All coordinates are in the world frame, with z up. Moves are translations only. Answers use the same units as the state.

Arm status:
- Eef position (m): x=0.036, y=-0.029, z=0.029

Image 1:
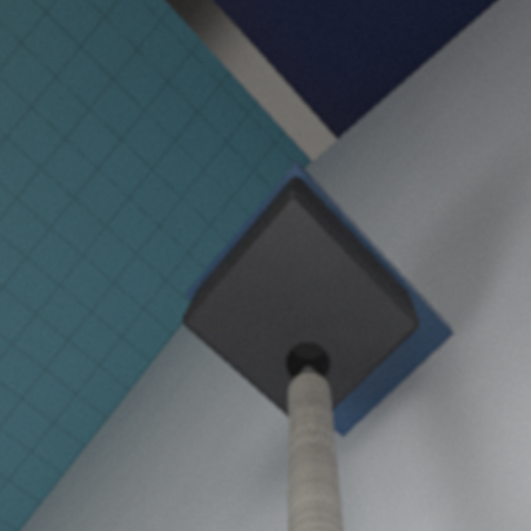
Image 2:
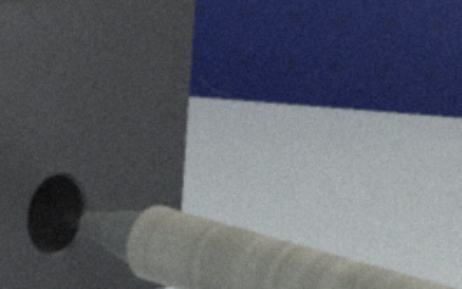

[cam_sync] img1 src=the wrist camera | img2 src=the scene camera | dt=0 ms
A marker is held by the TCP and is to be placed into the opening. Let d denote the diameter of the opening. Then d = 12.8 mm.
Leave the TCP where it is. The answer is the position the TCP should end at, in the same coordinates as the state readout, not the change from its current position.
x=0.036, y=-0.029, z=0.029
